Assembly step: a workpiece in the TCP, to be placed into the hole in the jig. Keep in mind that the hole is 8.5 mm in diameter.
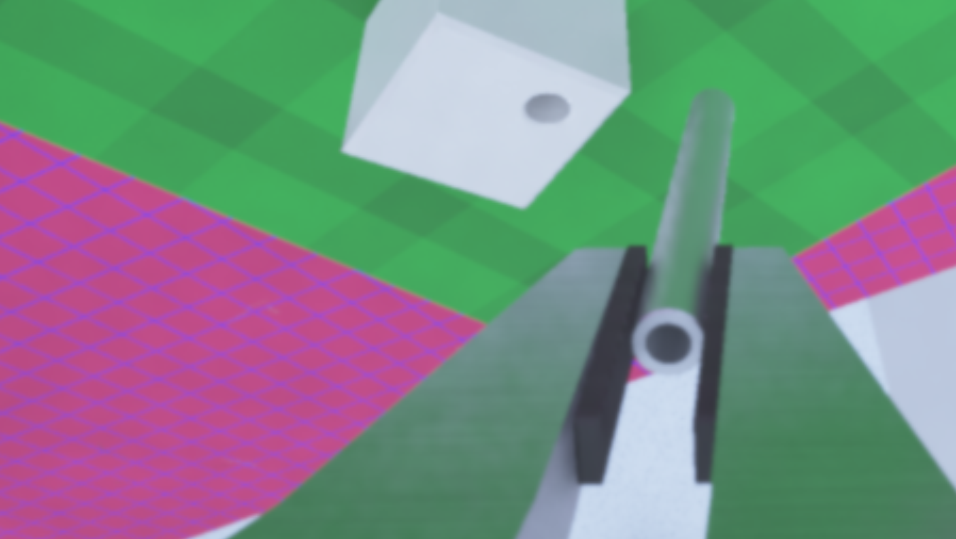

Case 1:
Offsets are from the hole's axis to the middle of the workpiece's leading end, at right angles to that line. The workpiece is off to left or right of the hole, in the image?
Right

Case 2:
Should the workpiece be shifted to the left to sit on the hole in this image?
Yes

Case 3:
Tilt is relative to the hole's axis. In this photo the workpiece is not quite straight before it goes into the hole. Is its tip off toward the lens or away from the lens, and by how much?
Away from the lens, 29.6°

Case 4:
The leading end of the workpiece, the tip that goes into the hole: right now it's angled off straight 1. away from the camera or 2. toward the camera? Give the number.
1

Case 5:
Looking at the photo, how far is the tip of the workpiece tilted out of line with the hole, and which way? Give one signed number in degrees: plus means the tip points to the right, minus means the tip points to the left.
8.6°
